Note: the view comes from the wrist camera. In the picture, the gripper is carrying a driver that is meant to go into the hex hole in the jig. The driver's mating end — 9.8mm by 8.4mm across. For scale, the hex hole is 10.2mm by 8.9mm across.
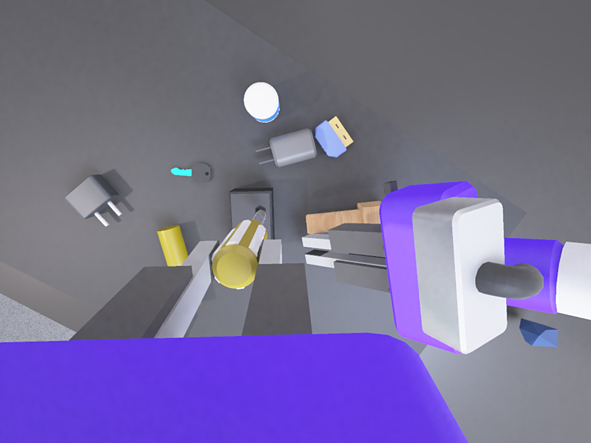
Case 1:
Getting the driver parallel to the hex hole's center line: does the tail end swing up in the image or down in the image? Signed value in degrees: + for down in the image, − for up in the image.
-0.1

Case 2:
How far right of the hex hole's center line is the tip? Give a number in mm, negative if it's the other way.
2.3
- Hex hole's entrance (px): (260, 211)
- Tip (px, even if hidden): (261, 214)
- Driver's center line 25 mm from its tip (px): (258, 219)
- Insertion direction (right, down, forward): [-0.02, -0.20, 0.98]
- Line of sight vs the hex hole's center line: 11.5 deg
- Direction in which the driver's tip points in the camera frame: [-0.02, -0.20, 0.98]
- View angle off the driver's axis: 12.2 deg
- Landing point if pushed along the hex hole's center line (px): (262, 211)
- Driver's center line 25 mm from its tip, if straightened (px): (258, 219)
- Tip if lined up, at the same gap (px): (258, 213)
